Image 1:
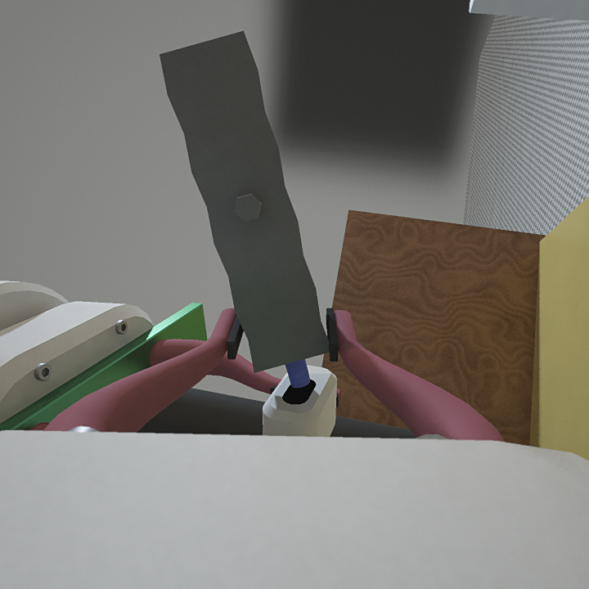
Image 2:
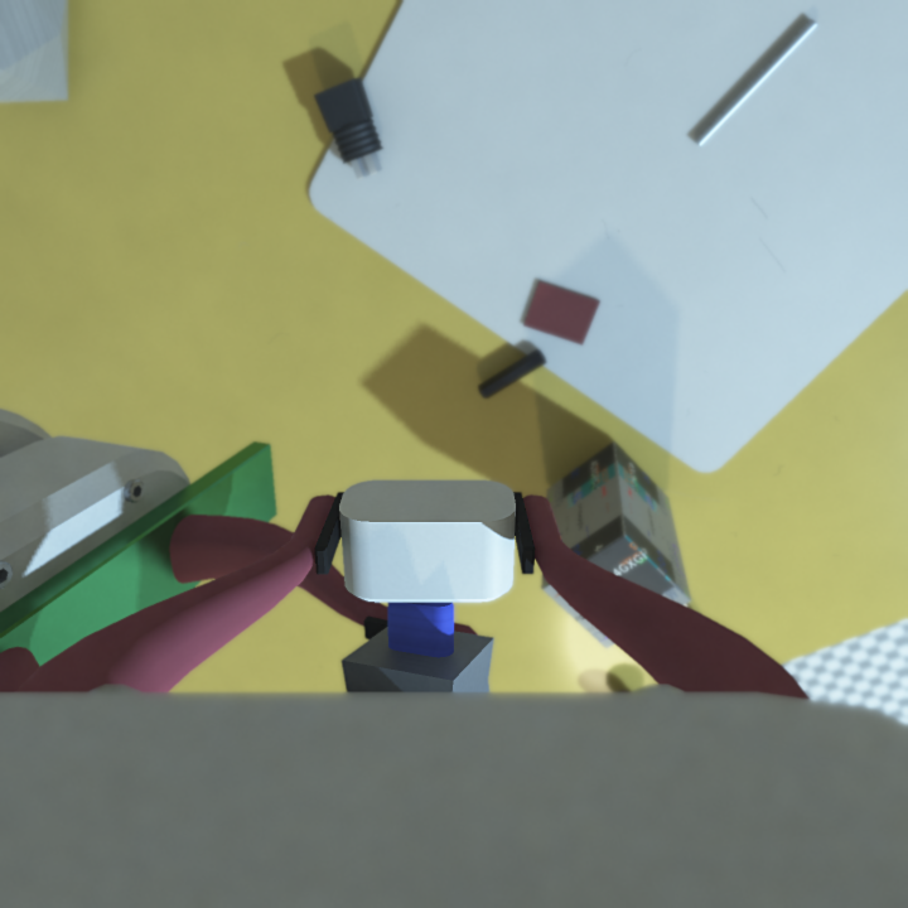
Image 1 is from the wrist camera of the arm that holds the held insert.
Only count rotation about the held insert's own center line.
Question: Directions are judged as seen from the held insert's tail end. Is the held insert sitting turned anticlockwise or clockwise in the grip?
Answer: anticlockwise

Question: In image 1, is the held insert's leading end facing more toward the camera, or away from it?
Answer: away

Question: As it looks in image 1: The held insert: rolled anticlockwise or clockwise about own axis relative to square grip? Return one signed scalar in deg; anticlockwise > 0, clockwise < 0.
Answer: 4

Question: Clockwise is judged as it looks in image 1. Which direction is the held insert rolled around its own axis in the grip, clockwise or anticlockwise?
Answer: anticlockwise
